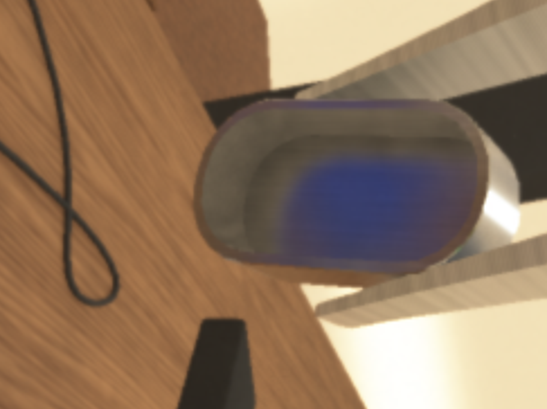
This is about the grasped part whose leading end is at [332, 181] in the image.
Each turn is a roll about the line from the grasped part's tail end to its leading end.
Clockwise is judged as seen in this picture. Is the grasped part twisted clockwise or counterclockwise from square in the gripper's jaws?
Clockwise
